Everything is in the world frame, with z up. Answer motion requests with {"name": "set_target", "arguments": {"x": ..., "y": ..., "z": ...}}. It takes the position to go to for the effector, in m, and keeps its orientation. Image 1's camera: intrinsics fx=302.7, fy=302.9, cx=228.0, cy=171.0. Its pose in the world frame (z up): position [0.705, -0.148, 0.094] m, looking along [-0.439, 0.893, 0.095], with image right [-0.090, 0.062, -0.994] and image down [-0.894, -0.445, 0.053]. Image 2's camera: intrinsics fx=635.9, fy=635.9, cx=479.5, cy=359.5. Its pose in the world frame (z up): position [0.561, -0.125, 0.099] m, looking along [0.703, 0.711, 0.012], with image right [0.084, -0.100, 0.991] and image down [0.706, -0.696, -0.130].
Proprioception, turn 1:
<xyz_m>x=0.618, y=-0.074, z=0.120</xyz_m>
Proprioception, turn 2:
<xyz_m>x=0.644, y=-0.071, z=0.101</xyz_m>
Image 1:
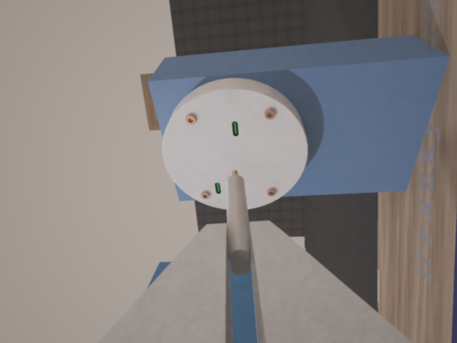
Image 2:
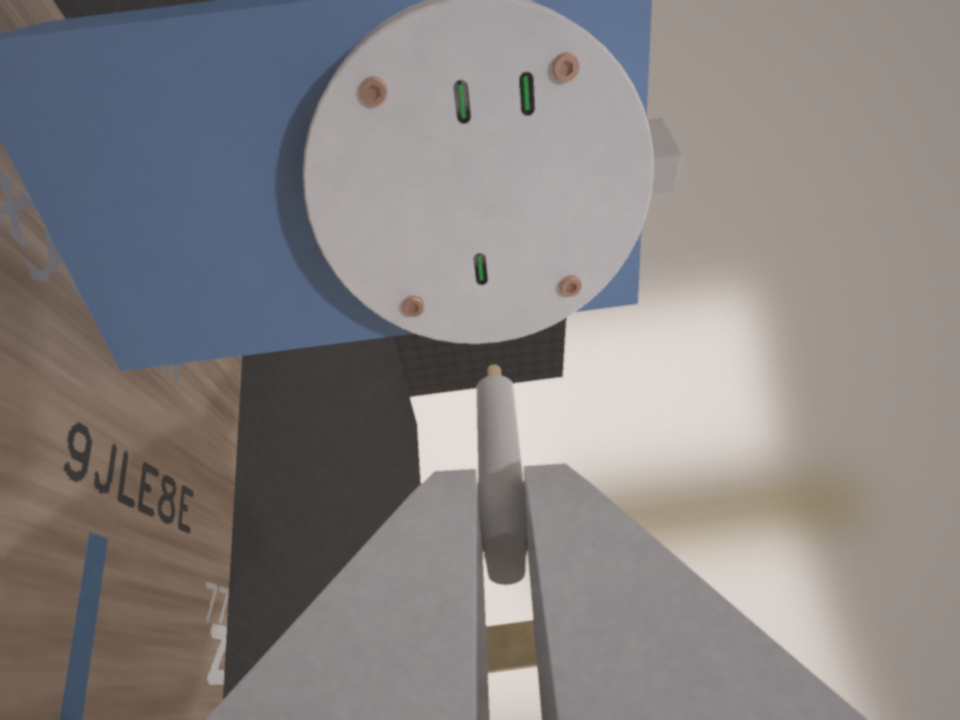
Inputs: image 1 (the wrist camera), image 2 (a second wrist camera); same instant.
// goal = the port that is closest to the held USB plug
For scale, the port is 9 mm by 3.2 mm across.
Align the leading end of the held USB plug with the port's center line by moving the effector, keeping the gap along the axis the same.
{"name": "set_target", "arguments": {"x": 0.642, "y": -0.071, "z": 0.102}}
